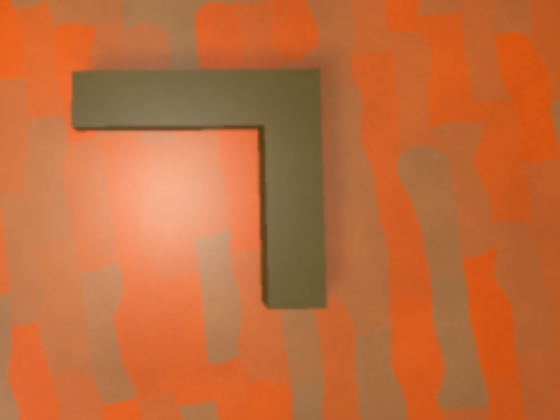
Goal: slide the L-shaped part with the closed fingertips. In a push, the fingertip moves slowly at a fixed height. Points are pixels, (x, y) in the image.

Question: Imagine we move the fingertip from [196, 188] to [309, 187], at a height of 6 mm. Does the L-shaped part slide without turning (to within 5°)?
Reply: No.
